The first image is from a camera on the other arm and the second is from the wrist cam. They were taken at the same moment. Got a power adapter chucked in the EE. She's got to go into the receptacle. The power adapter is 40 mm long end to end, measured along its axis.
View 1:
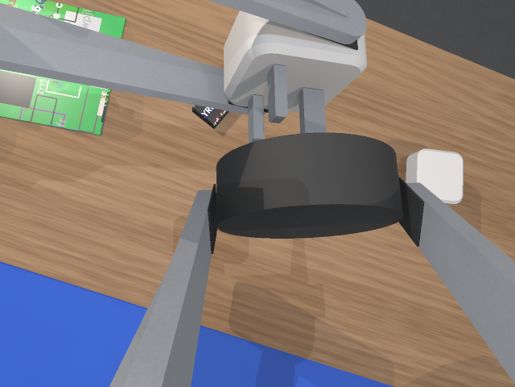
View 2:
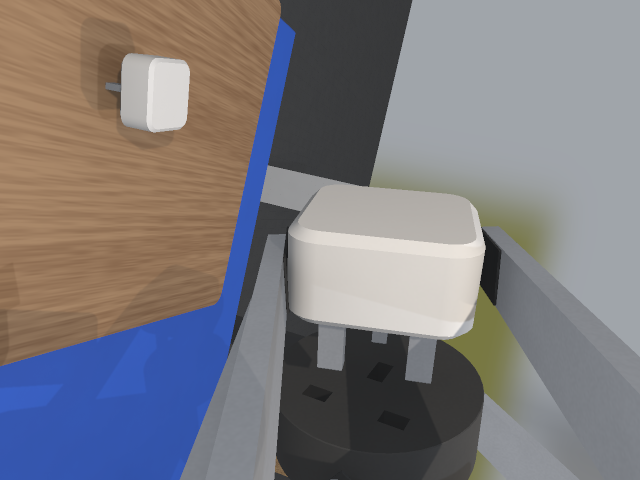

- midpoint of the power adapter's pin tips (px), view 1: (293, 134)
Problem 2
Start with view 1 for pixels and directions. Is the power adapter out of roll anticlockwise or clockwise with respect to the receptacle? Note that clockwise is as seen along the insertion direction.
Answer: anticlockwise
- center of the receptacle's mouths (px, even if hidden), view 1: (290, 166)
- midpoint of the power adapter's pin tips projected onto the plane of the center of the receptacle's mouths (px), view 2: (376, 384)
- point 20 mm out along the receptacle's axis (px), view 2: (371, 322)
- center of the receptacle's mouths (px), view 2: (369, 386)
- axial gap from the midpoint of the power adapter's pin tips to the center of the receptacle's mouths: 10.8 mm
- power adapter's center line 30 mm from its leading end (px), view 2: (386, 248)
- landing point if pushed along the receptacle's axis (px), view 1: (295, 165)
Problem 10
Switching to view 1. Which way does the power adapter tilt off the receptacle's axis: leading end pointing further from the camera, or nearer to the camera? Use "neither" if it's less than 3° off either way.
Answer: neither
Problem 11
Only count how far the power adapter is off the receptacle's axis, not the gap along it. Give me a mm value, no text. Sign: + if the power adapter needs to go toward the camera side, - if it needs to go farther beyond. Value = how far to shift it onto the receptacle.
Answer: -1.2
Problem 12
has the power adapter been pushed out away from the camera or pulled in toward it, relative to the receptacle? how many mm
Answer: pulled in toward the camera, 1.2 mm
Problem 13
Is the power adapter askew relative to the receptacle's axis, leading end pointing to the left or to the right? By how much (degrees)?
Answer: left, 1°
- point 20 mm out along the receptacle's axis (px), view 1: (287, 111)
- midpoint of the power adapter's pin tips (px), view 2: (377, 351)
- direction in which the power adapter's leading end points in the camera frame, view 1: [0.02, 0.98, -0.21]
